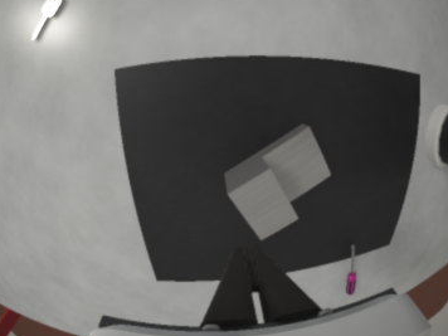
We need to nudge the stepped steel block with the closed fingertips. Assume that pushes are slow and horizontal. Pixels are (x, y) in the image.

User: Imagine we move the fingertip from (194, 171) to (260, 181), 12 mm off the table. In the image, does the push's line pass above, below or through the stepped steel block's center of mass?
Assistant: Through it

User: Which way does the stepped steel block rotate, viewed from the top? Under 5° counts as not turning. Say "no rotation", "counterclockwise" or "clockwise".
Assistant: no rotation
